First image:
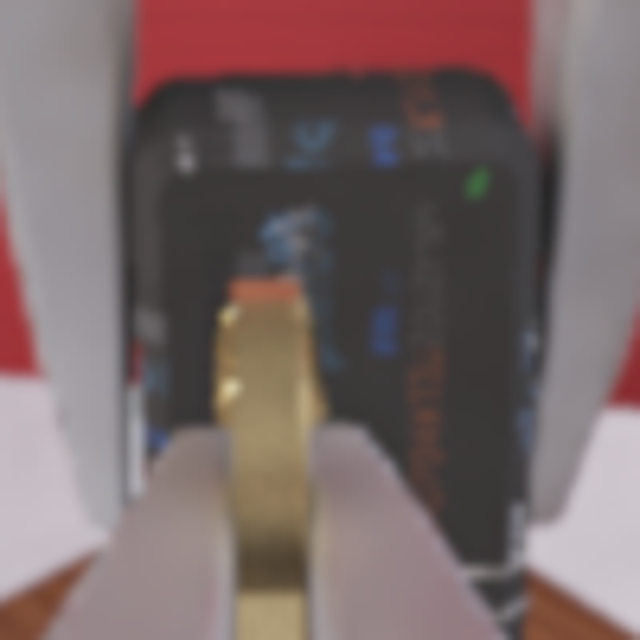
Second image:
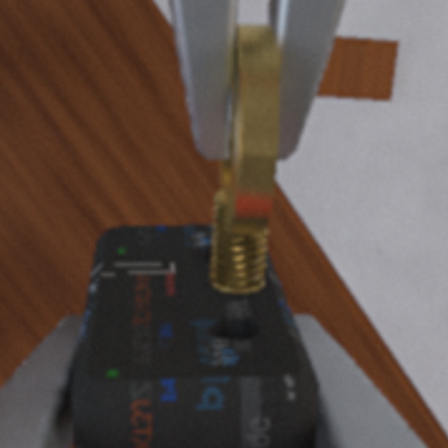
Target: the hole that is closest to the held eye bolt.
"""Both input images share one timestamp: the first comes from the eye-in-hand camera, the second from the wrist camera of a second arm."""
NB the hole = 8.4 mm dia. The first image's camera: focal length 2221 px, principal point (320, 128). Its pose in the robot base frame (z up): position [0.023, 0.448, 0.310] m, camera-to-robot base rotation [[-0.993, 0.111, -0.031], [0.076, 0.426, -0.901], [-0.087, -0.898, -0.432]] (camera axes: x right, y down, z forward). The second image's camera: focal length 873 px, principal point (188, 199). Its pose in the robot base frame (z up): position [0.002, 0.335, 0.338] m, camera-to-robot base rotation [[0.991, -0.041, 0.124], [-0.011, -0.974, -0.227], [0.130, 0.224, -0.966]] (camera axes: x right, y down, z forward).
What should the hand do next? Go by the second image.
Swing the held eye bolt's rear end 2° left, pivoting on its tip. Shift the held eye bolt 4.6 mm farther from the camera. Then guide it straight in.
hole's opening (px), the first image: (262, 334)
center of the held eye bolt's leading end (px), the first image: (268, 337)
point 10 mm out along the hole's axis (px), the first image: (268, 392)
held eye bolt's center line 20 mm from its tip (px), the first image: (270, 463)
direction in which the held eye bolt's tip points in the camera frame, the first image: [-0.03, -0.37, 0.93]
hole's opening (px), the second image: (233, 329)
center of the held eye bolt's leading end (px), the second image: (237, 283)
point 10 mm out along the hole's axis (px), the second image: (234, 267)
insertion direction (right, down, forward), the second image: [0.00, 0.96, 0.28]
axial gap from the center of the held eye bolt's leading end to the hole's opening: 9.3 mm
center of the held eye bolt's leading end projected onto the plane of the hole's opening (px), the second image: (236, 342)
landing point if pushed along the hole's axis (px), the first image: (262, 285)
